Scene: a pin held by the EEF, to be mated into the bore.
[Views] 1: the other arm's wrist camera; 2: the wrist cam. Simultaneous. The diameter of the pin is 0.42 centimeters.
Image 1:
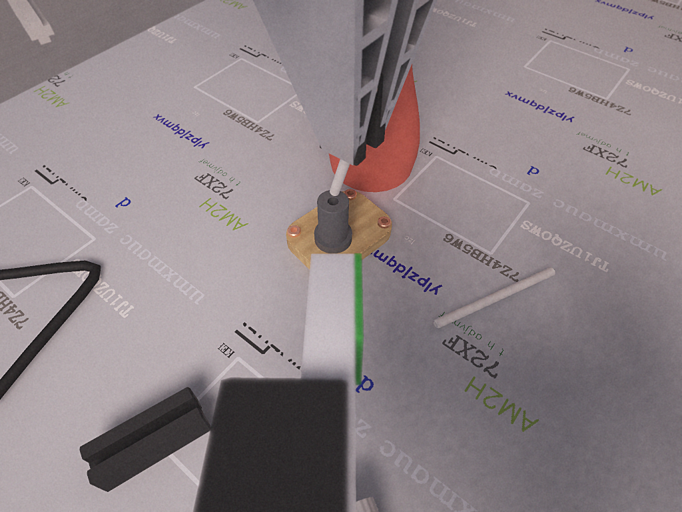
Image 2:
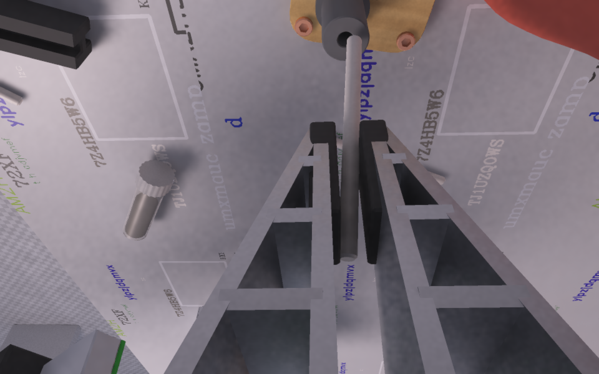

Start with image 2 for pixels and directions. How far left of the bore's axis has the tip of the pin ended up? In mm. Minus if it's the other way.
-2.4
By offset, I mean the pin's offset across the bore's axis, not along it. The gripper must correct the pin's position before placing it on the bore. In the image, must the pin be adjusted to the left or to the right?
To the left
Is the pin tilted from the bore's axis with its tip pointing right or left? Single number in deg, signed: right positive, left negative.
6
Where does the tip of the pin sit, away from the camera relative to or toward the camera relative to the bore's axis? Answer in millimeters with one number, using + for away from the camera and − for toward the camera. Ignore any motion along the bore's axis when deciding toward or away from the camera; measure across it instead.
-0.8
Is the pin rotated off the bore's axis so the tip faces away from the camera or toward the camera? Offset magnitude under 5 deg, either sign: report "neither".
Toward
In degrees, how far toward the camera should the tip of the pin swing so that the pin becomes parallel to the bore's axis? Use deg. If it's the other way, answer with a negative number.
-15
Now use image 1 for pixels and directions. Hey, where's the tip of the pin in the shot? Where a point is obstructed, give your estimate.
(334, 192)
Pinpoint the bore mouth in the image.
(333, 200)
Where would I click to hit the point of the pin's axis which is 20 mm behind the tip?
(343, 166)
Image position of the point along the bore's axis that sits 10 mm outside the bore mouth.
(333, 184)
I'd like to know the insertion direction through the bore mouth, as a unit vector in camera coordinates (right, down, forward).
[-0.01, 0.59, 0.81]
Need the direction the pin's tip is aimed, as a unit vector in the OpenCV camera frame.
[-0.18, 0.38, 0.91]
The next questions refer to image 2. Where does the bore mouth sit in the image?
(345, 39)
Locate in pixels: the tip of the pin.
(354, 39)
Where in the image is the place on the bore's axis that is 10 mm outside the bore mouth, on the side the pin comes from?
(347, 56)
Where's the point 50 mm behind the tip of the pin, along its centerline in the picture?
(349, 197)
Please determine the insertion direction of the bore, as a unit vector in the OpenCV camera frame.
[0.03, -0.71, 0.70]
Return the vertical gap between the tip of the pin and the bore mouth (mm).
2.5 mm
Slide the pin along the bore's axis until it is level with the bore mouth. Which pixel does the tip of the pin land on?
(353, 35)
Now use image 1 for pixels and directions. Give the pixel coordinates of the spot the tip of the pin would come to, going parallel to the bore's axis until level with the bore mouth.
(334, 196)
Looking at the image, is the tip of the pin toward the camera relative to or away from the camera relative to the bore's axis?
Away
